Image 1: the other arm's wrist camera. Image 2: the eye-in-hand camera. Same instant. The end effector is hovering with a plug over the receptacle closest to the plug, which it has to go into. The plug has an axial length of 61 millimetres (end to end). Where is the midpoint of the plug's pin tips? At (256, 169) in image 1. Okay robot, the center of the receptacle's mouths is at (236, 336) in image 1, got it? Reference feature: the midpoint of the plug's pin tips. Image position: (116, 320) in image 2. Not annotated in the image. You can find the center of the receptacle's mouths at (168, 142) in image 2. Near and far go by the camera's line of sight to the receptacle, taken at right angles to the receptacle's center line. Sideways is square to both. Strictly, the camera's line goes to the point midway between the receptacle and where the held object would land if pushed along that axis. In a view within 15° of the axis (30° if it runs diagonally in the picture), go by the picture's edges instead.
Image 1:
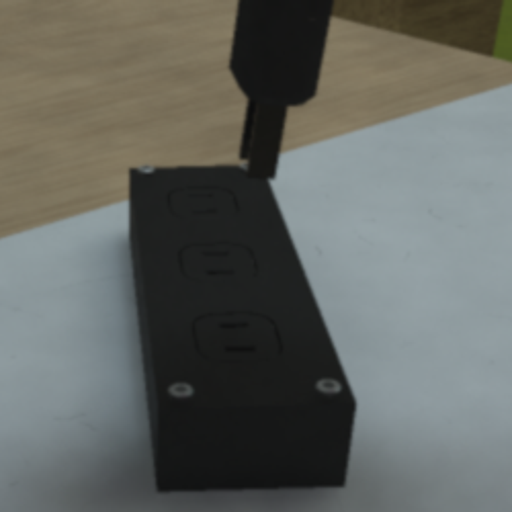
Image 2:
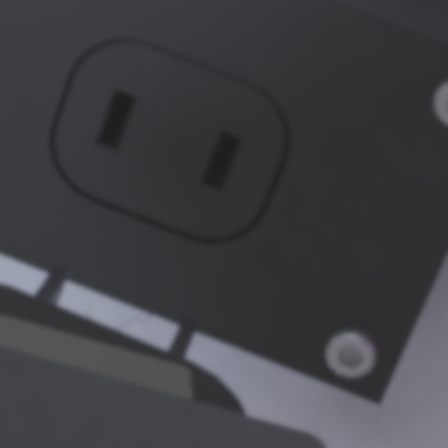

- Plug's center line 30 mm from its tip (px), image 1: (280, 21)
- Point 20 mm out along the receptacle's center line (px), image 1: (241, 259)
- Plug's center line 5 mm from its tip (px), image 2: (105, 342)
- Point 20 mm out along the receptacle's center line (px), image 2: (131, 219)
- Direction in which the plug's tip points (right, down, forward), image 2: [0.18, -0.24, 0.96]
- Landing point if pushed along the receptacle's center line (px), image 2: (196, 140)
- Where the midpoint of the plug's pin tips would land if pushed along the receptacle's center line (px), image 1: (244, 341)

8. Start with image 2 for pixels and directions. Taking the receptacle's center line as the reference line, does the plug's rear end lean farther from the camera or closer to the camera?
Closer

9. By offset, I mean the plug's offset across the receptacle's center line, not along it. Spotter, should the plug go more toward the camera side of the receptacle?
No

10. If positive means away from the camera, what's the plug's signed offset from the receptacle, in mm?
-2 mm
